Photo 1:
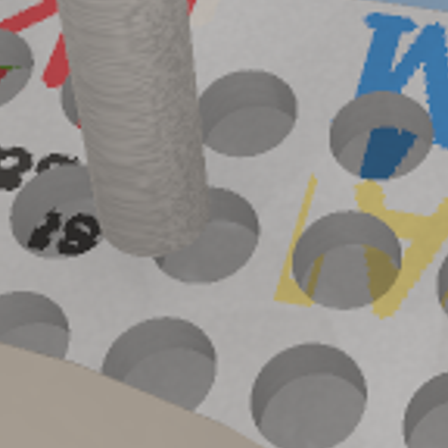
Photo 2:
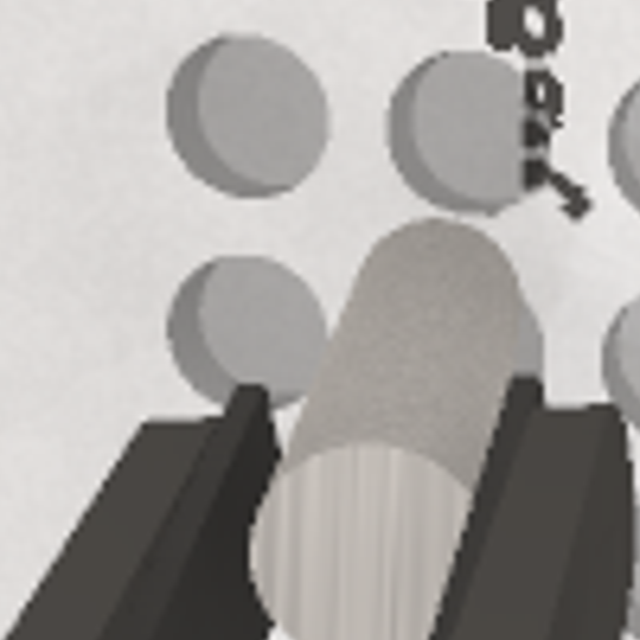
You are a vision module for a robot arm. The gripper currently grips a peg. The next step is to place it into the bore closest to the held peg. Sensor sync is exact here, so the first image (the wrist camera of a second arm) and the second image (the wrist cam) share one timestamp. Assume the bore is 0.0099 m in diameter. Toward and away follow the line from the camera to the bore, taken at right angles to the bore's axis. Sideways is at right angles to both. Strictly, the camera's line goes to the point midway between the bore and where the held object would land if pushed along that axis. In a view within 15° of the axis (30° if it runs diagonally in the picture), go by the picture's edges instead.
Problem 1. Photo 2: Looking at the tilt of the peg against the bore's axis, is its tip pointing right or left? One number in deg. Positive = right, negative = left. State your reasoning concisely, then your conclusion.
Tip at [438, 299]
50 mm back along its center line: [380, 521]
If it were straight, that would be at [170, 479]
The difference has a component of 201.2 px right
At about 23.27 px/mm, that's 201.2 / 23.27 = 8.6 mm
Its back end leans asin(8.6 / 50) = 10° that way, so its tip points left
=> -10

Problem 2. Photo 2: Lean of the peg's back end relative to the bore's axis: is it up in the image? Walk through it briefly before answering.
Tip at [438, 299]
50 mm back along its center line: [380, 521]
If it were straight, that would be at [170, 479]
The difference has a component of 46.8 px down in the image
At about 22.76 px/mm, that's 46.8 / 22.76 = 2.1 mm
Its back end leans asin(2.1 / 50) = 2° that way, so its tip points up in the image
=> no

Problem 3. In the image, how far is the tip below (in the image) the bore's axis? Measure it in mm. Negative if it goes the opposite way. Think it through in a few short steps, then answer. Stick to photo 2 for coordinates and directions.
Tip at [438, 299], bore at [464, 350]
Gap along the axis ≈ 4.0 mm
Pushed straight in, it lands at [453, 289]
Its miss has a component of 61.1 px up in the image
Scale that way ≈ 16.23 px/mm
Offset = 61.1 / 16.23 = 3.8 mm
=> -3.8

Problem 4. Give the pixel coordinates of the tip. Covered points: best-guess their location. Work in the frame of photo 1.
[154, 212]

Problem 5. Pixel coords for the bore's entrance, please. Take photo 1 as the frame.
[204, 234]

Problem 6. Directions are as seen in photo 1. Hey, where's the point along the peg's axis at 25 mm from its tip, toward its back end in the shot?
[124, 7]

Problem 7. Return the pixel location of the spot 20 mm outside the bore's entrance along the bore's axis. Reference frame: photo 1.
[166, 114]

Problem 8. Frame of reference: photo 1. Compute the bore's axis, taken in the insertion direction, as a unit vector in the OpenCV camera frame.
[-0.01, 0.58, 0.81]

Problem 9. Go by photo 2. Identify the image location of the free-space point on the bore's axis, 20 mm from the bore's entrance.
[384, 412]

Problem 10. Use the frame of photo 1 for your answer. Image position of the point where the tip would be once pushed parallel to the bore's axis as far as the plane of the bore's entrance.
[162, 234]
